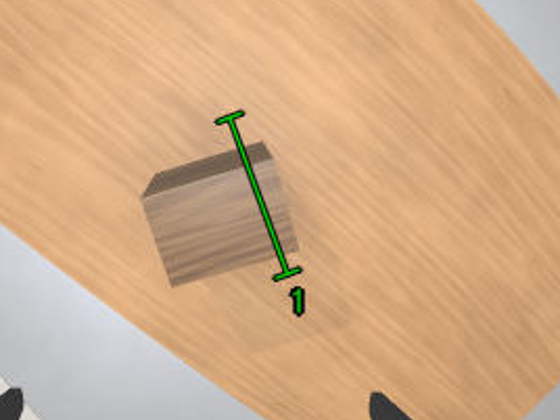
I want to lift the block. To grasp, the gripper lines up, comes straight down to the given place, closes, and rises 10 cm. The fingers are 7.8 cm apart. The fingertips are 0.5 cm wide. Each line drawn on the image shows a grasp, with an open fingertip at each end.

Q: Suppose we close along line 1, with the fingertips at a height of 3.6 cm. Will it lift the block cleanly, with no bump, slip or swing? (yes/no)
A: yes
